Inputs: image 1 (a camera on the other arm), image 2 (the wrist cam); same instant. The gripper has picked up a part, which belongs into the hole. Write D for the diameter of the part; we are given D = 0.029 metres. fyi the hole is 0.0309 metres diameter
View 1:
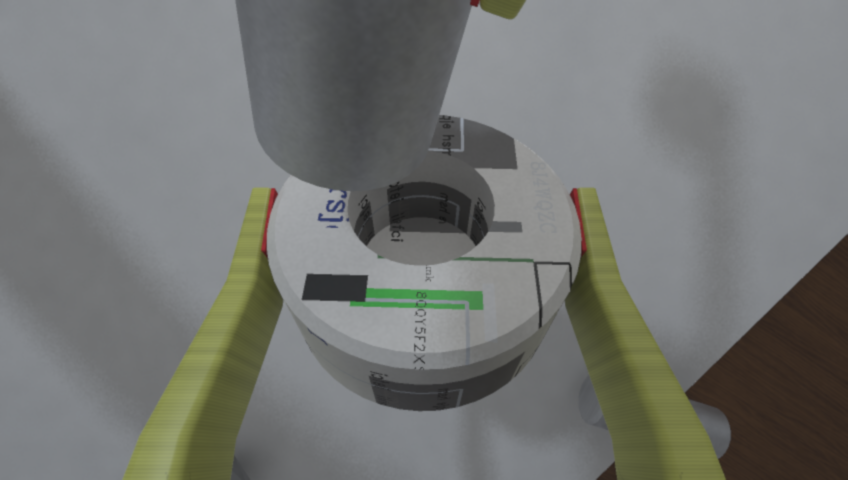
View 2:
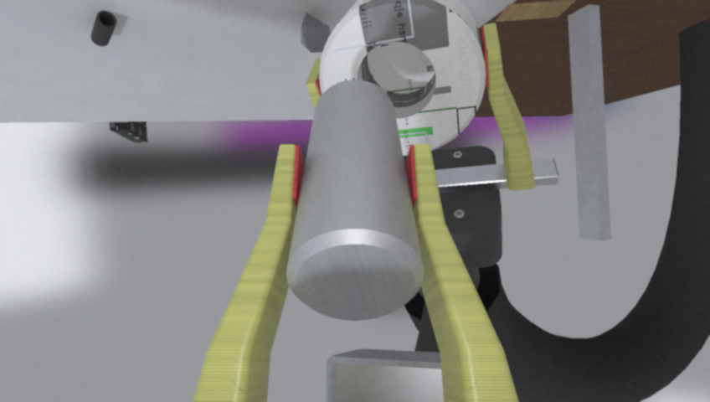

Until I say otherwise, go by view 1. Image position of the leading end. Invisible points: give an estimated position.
(345, 130)
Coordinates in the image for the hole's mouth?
(421, 203)
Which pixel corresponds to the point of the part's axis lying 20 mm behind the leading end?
(353, 22)
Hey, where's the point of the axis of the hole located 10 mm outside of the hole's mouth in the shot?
(421, 169)
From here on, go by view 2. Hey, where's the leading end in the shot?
(354, 116)
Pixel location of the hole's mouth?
(395, 82)
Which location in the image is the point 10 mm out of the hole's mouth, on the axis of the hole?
(392, 93)
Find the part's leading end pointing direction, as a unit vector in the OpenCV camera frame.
[0.00, -0.63, 0.77]
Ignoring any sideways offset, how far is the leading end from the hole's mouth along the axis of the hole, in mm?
21 mm
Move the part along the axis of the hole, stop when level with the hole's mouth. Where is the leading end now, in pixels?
(365, 92)
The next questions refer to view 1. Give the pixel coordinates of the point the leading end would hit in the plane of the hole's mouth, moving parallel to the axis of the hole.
(359, 209)
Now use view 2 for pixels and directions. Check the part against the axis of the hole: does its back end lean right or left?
Right
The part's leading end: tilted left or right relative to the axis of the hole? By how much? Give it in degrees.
Left, 11 deg
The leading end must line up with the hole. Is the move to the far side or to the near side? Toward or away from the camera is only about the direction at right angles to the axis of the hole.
Near side
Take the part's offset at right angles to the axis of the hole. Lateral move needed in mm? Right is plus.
10 mm
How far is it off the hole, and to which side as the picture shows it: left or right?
10 mm to the left
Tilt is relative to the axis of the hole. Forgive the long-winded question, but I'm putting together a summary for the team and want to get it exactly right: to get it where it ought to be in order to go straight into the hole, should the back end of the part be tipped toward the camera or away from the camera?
Away
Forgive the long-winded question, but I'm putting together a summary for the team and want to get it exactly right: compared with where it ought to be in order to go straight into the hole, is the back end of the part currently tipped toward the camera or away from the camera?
Toward
